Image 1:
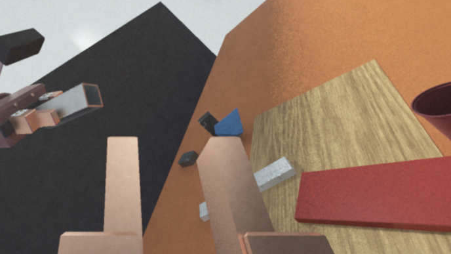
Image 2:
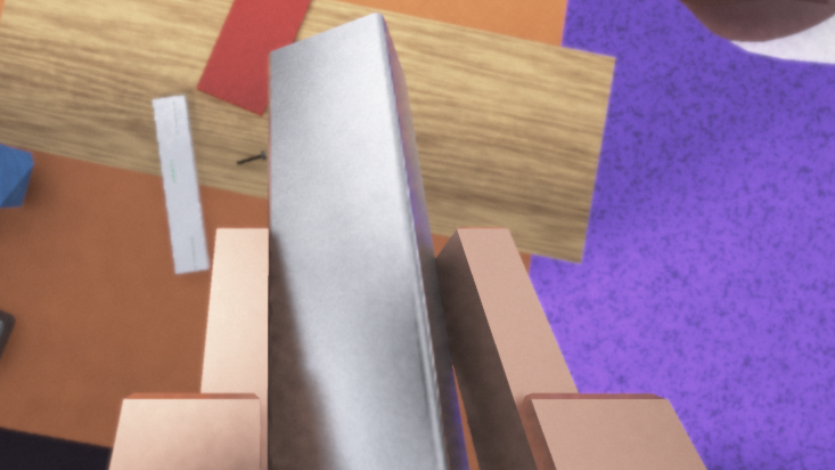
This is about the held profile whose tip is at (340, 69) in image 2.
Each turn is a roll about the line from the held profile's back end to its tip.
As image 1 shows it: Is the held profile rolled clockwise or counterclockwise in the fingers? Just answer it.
Clockwise
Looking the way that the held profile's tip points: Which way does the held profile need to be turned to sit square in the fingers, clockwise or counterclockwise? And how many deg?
28° clockwise
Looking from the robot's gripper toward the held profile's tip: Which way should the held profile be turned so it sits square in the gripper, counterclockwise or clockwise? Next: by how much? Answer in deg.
28° clockwise
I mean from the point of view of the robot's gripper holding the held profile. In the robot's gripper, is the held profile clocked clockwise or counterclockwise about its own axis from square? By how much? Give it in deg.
28° counterclockwise
